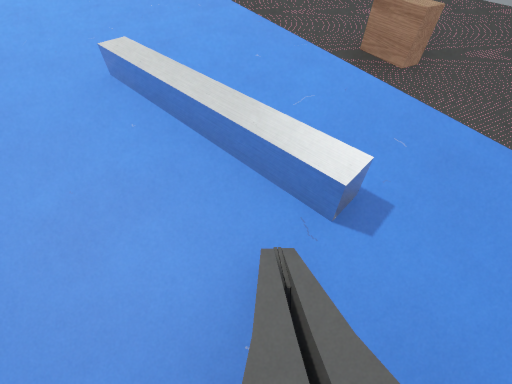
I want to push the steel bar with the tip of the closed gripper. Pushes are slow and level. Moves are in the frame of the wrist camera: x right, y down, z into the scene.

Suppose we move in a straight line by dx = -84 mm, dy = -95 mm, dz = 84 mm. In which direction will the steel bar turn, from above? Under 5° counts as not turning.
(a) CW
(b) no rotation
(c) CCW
b
